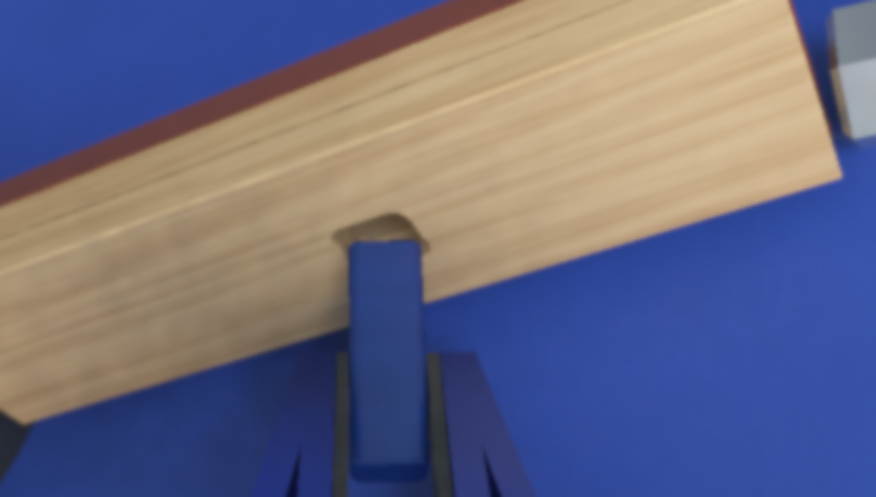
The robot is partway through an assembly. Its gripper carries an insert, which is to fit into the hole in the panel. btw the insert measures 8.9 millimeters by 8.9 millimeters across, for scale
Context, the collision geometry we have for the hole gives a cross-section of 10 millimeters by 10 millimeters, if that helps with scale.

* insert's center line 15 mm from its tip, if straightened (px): [386, 356]
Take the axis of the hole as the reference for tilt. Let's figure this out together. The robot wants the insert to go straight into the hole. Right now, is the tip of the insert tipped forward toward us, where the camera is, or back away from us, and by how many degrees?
Forward toward us, 11.8 degrees.
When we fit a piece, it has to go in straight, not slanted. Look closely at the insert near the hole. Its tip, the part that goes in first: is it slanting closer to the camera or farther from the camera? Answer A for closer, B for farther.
A
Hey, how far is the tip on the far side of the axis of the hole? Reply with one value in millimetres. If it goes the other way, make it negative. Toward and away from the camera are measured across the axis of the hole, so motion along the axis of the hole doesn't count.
-0.6
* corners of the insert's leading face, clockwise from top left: [352, 240], [417, 239], [414, 267], [352, 268]
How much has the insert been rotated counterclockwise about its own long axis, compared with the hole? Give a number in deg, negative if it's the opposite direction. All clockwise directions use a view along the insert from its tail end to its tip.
-28.2
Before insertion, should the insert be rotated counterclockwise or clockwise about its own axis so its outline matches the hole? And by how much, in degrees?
counterclockwise, 28.2°
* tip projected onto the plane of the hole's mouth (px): [384, 242]
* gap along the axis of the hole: 1.9 mm
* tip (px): [384, 254]
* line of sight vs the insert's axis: 64.4°
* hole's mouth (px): [381, 245]
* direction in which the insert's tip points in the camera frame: [-0.01, -0.91, 0.42]
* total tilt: 11.8°
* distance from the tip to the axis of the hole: 0.7 mm
